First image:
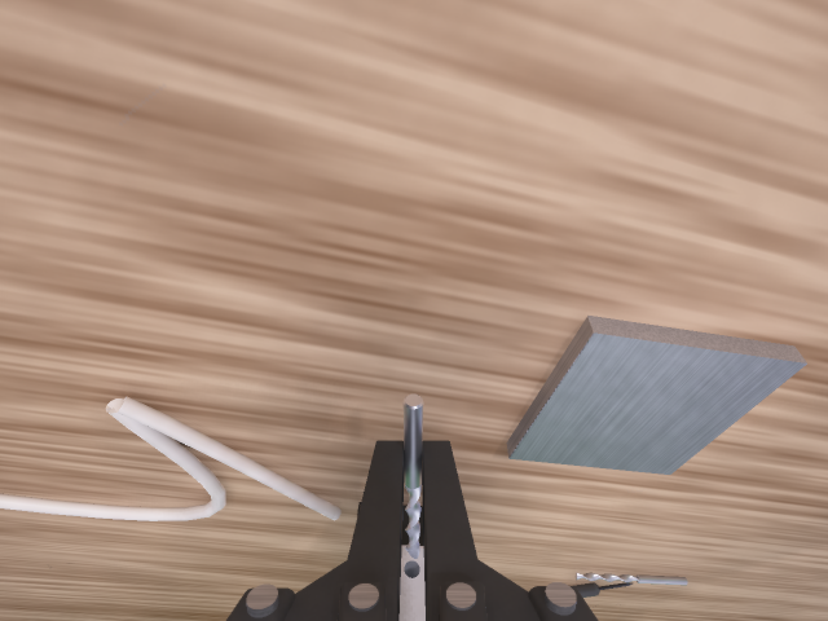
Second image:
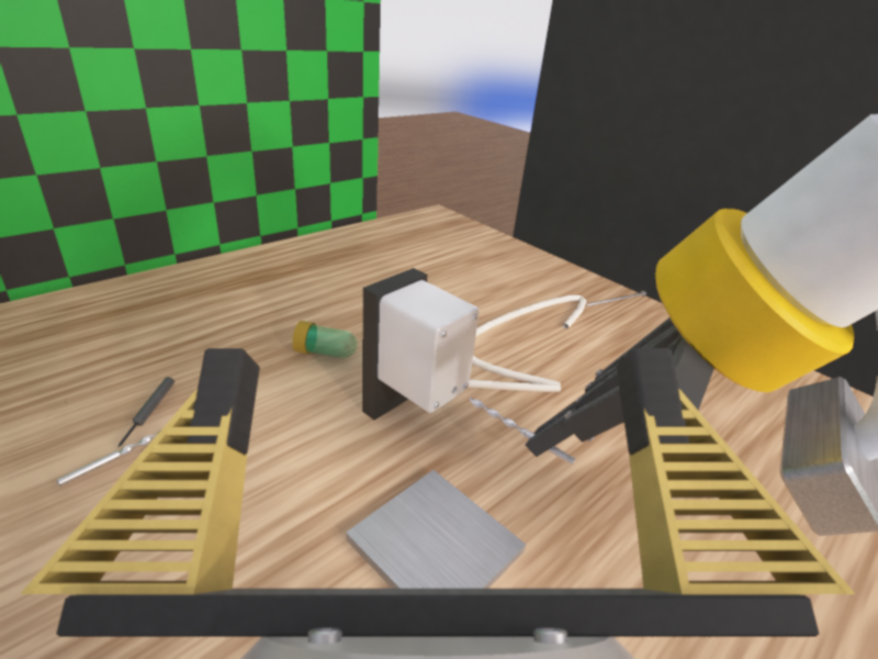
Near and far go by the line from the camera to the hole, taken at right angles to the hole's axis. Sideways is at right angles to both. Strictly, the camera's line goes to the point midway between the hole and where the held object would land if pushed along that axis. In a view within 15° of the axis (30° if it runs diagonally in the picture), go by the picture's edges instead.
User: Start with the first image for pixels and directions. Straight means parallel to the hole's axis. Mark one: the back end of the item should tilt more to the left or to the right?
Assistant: right

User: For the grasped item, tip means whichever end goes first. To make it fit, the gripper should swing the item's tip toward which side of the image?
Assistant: Left

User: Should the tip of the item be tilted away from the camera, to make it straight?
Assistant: Yes

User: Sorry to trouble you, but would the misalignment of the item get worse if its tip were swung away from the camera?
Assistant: No

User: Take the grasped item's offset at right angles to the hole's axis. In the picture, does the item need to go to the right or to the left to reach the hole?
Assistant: It needs to go to the right.
